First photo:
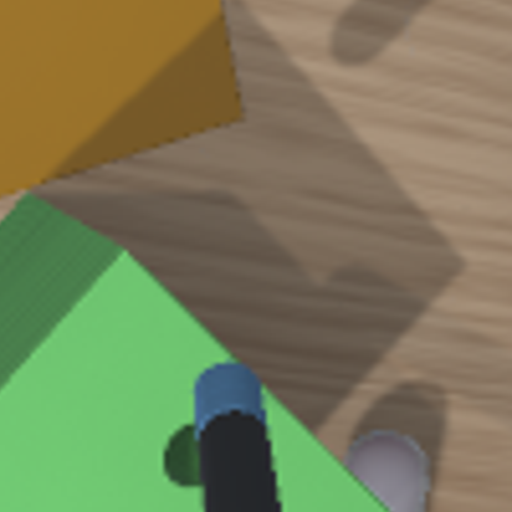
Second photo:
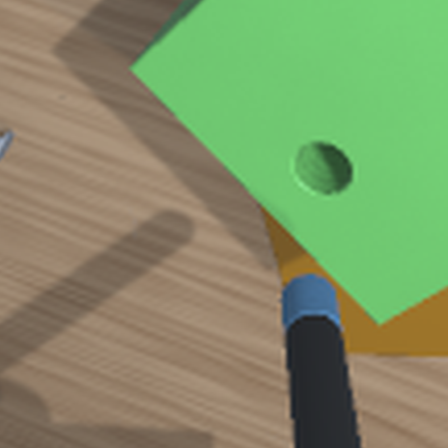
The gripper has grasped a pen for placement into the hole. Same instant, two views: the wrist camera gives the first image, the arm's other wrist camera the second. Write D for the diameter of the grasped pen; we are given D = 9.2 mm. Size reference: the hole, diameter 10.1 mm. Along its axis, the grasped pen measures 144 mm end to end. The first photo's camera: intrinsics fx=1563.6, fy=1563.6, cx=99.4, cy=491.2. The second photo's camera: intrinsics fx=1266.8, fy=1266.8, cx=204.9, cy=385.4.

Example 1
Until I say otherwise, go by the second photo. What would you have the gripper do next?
Tilt the pen's tail end 14° to the left and 18° away from the viewer, pivoting on its leading end. Shift the pen 7.4 mm to the left and 13.3 mm toward the viewer. Then guide it straight in.
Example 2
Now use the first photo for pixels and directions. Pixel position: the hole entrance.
[196, 455]
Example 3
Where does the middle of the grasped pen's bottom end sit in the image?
[226, 388]
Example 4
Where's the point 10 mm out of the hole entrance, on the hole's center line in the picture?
[223, 478]
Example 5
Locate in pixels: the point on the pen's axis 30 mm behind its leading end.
[241, 507]
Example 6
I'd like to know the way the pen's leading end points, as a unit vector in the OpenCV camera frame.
[0.01, -0.53, 0.85]
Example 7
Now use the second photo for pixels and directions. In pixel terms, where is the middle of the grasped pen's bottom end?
[308, 296]
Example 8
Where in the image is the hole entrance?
[322, 169]
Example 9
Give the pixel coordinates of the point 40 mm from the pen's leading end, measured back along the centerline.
[325, 430]
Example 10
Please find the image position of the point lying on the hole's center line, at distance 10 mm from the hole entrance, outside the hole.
[304, 202]
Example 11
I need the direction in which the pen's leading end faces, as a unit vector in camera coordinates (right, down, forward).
[0.01, -0.53, 0.85]
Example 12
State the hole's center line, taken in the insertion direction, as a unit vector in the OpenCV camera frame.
[0.34, -0.65, 0.68]
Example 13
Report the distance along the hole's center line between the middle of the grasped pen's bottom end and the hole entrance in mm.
15.1 mm
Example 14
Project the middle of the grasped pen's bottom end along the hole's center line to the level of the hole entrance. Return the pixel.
[332, 244]
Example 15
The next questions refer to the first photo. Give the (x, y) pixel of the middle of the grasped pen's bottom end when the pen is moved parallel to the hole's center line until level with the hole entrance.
[184, 359]
